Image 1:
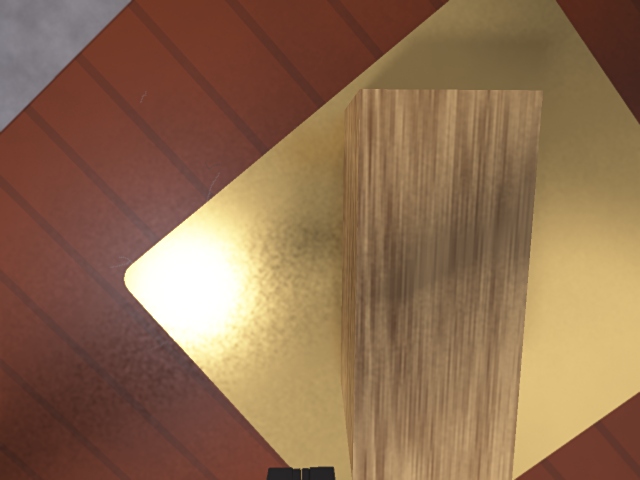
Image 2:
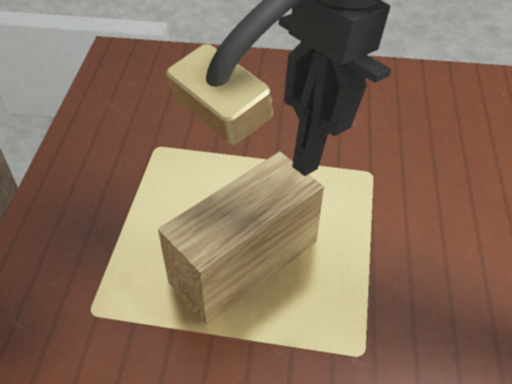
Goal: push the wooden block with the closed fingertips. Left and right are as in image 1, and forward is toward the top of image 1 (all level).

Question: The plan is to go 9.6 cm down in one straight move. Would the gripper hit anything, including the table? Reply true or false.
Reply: false
